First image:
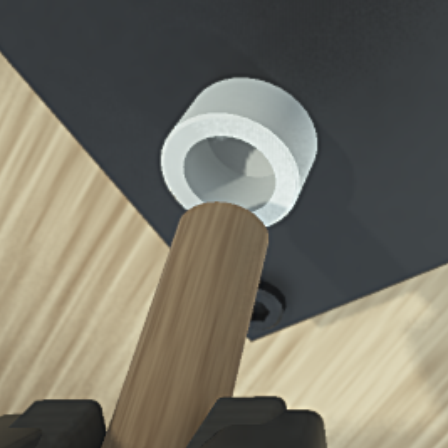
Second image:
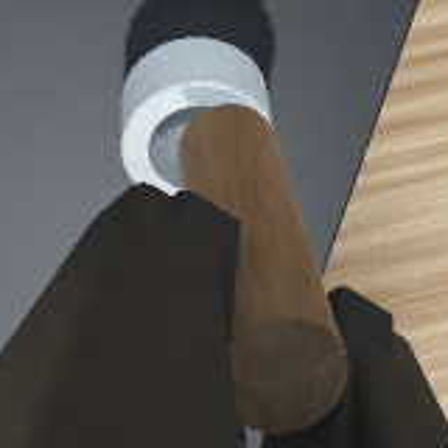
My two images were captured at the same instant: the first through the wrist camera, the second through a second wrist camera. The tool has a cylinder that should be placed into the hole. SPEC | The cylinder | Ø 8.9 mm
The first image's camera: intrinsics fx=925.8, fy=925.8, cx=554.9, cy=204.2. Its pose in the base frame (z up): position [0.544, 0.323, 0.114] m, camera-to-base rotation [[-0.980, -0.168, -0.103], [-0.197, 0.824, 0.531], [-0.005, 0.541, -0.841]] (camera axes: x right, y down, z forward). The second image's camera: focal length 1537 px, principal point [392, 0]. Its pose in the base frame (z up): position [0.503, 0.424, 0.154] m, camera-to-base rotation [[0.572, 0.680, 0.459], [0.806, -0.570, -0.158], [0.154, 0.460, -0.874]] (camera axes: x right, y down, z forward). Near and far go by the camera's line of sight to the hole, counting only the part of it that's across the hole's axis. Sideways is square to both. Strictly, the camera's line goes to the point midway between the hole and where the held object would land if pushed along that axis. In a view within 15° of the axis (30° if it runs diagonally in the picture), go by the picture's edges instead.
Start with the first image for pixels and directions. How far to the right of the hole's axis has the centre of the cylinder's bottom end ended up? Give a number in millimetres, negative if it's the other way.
+2.3
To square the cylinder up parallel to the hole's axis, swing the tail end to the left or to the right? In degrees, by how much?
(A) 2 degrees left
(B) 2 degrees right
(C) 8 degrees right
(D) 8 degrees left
D
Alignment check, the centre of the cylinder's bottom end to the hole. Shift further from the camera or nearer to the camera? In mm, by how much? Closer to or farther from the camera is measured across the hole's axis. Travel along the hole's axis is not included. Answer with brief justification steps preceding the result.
The first image: tip at [223, 234], hole at [229, 175]
The second image: tip at [228, 149], hole at [198, 148]
Let g be the gap along the axis, d the offset away from the first image's camera, and s the offset to the right in the first image
s ≈ 2.3 mm
In the first image it looks 5.5 mm out along the axis: 0.59 g + 0.81 d - 0.02 s = 5.5
In the second image it looks 2.6 mm across the axis (right is positive): 0.98 d - 0.22 s = 2.6
Solving: g = 5.0 mm, d = 3.2 mm
So: 3.2 mm nearer
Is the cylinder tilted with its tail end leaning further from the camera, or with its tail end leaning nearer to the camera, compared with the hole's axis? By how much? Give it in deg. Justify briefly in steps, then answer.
Tip at [223, 234]
20 mm back along its center line: [178, 391]
If it were straight, that would be at [151, 368]
The difference has a component of 13.3 px further from the camera
At about 8.32 px/mm, that's 13.3 / 8.32 = 1.6 mm
Its tail end leans asin(1.6 / 20) = 5° that way, so its tip points nearer to the camera
So: 5 degrees further
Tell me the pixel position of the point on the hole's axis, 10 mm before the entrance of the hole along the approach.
[198, 229]
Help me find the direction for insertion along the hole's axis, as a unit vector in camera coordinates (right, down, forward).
[0.00, -0.54, 0.84]
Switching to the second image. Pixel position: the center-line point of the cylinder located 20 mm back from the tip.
[252, 250]
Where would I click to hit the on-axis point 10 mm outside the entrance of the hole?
[203, 210]
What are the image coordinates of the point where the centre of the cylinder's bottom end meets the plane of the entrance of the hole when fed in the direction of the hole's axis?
[224, 119]
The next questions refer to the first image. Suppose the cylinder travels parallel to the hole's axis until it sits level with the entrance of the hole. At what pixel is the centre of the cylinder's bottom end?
[238, 207]
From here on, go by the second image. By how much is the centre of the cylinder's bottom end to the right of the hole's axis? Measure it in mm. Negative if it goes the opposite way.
+2.7
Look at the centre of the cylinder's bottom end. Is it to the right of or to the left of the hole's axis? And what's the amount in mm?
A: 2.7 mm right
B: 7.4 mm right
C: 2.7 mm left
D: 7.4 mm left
A
